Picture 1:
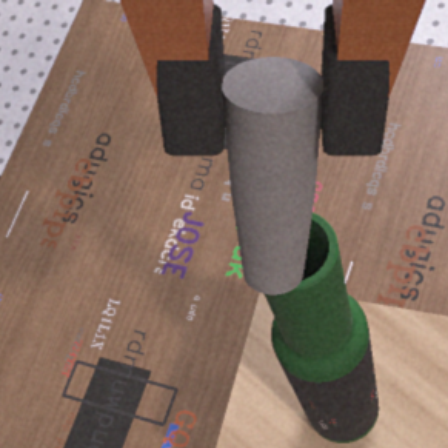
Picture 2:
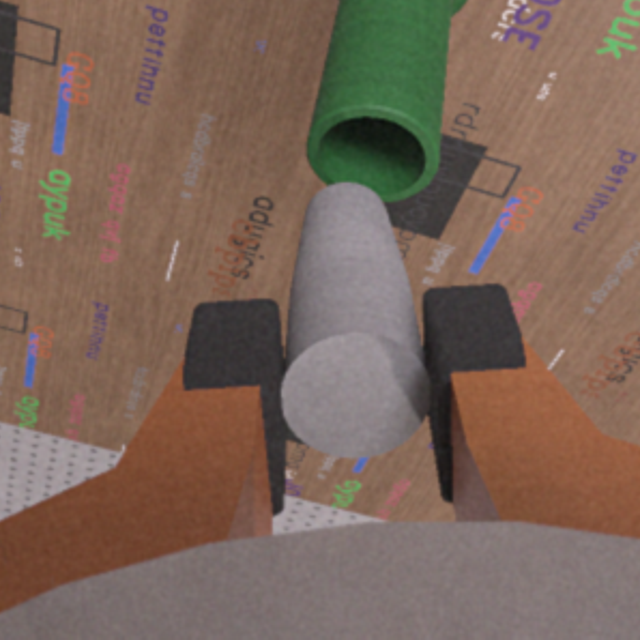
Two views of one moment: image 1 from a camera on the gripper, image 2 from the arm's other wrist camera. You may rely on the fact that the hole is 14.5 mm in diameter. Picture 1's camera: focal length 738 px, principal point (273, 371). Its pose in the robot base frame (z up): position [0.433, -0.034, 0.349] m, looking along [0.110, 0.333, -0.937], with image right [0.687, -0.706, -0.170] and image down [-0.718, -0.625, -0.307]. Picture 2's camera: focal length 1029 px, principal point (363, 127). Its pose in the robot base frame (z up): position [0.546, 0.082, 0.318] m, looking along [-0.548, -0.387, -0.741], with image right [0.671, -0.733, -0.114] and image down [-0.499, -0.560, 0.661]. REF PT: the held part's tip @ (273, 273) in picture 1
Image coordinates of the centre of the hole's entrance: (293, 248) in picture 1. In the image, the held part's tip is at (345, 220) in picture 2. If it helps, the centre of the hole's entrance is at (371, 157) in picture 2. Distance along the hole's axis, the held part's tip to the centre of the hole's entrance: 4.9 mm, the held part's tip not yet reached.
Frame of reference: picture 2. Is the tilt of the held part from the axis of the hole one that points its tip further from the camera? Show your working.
If it were straight, the held part would be seen about 47° from end-on
It's seen about 27° from end-on
Its rear end leans 47 - 27 = 20° nearer to the camera, so its tip points further from the camera
Answer: Yes
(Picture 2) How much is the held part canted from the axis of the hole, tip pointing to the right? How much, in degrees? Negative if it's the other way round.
-6
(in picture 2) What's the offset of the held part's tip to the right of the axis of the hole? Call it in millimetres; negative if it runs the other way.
-2.0
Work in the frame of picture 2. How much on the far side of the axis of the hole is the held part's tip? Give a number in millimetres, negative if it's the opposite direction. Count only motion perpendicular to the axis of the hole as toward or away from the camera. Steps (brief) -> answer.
Picture 2: tip at (345, 220), hole at (371, 157)
Picture 1: tip at (273, 273), hole at (293, 248)
Let g be the gap along the axis, d the offset away from picture 2's camera, and s the offset to the right in picture 2
s ≈ -2.0 mm
In picture 2 it looks 8.9 mm out along the axis: 0.69 g + 0.72 d + 0.01 s = 8.9
In picture 1 it looks -3.2 mm out along the axis: 0.48 g - 0.8 d - 0.35 s = -3.2
Solving: g = 4.8 mm, d = 7.8 mm
Answer: 7.8
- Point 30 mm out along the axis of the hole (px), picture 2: (342, 341)
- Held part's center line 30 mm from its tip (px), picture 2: (353, 347)
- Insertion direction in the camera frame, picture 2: [0.11, -0.66, 0.74]
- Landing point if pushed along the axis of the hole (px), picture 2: (350, 194)
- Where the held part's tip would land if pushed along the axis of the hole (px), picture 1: (277, 283)
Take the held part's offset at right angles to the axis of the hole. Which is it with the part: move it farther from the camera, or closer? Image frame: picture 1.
Move it farther from the camera, 6.1 mm.
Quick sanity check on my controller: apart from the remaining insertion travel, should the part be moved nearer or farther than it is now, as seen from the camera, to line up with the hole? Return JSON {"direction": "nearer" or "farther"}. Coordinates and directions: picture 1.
{"direction": "farther"}
